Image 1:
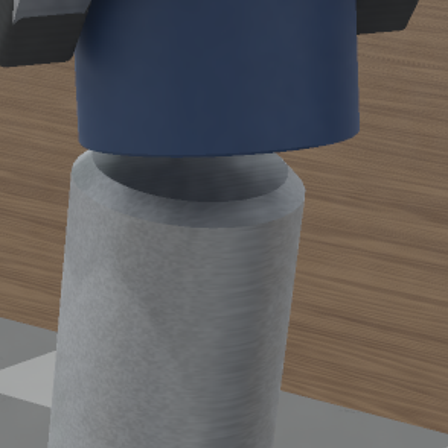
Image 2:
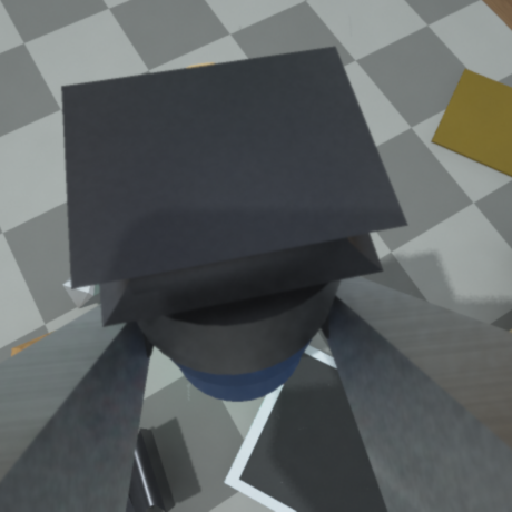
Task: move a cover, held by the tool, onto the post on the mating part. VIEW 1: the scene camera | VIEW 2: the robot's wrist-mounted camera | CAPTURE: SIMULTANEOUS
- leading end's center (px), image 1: (219, 137)
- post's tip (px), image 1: (190, 162)
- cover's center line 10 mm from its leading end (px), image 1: (215, 39)
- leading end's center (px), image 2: (238, 334)
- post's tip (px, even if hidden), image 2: (235, 310)
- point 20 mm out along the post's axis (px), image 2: (236, 301)
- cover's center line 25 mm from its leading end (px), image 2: (234, 289)
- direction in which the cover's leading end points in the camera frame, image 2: [-0.01, 0.46, 0.89]
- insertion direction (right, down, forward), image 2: [-0.06, 0.20, 0.98]
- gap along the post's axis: 5 mm
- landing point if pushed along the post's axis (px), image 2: (238, 334)
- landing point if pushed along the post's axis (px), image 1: (214, 183)
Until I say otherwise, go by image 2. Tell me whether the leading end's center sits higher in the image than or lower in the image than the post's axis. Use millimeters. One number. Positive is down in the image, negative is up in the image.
6
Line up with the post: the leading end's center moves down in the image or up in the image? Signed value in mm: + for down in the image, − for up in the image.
-6
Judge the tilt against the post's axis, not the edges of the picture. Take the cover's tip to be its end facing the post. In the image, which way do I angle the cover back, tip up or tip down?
Tip up
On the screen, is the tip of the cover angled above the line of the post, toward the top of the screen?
No
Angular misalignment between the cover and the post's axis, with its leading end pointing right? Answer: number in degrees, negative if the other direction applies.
2.6
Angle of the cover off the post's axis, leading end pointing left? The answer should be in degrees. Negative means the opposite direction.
-2.6
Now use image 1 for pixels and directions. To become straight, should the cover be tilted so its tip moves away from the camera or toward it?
It should be tilted so its tip moves away from the camera.
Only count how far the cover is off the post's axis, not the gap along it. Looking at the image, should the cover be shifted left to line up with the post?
Yes
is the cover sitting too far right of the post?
yes
